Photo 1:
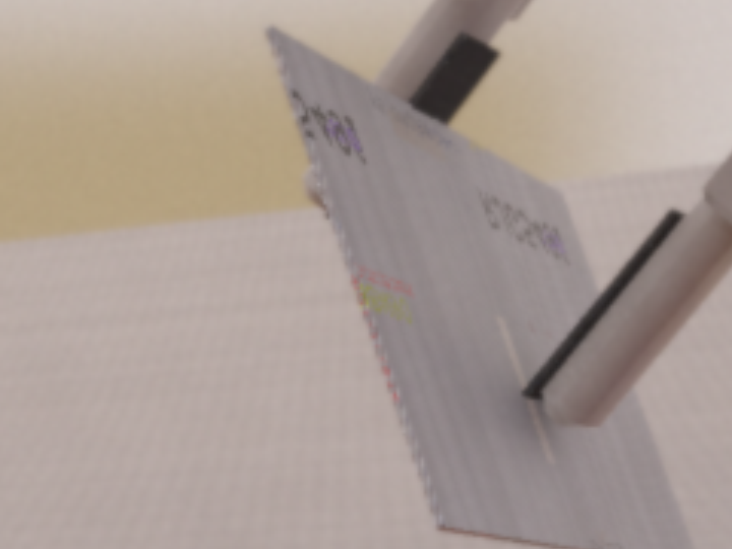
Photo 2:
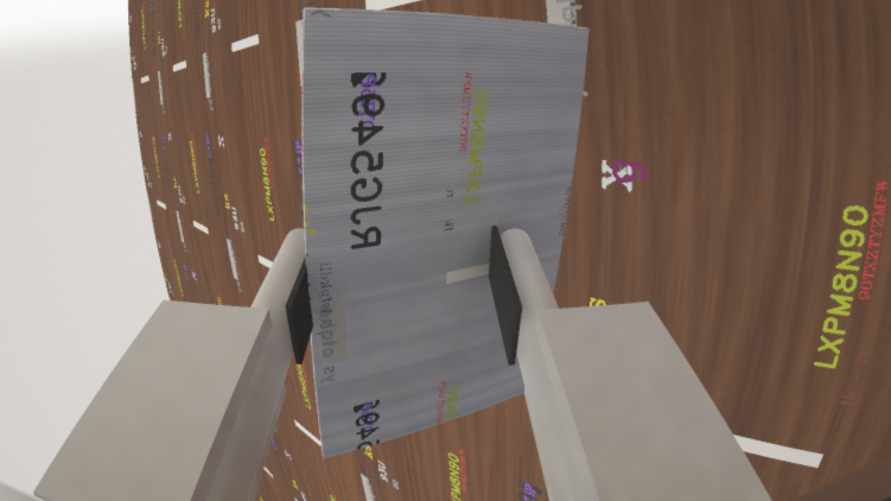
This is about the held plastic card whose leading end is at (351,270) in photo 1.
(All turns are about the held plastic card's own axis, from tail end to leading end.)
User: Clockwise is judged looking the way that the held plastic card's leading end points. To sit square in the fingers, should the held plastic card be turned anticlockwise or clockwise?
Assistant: Clockwise

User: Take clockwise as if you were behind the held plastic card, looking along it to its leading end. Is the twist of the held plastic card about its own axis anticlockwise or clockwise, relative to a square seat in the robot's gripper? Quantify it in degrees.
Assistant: Anticlockwise, 27 degrees
